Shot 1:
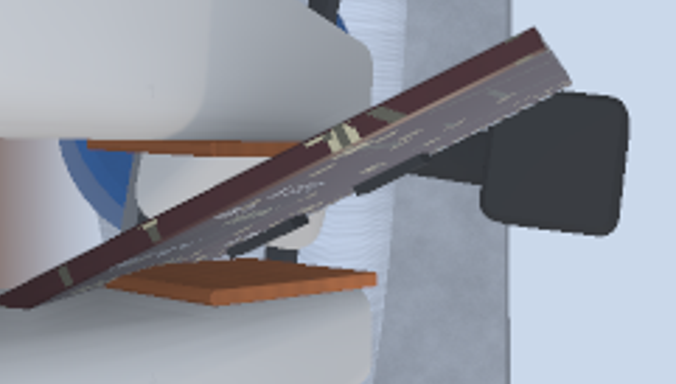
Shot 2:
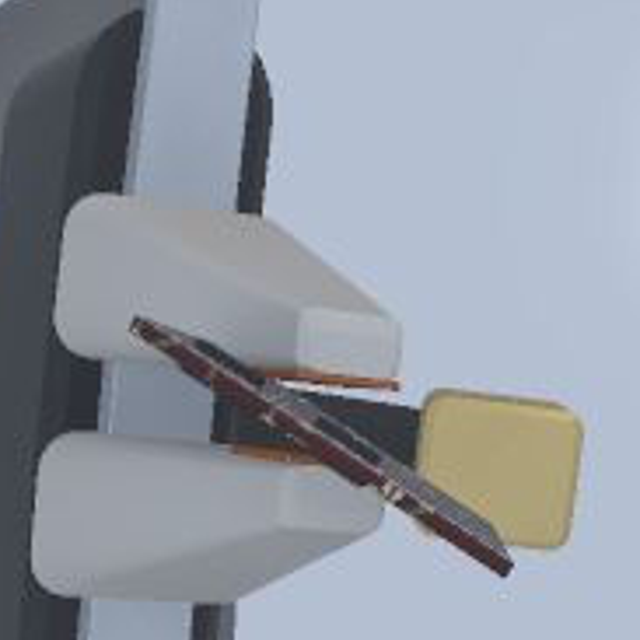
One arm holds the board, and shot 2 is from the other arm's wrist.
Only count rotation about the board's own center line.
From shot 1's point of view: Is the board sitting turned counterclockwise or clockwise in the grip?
counterclockwise
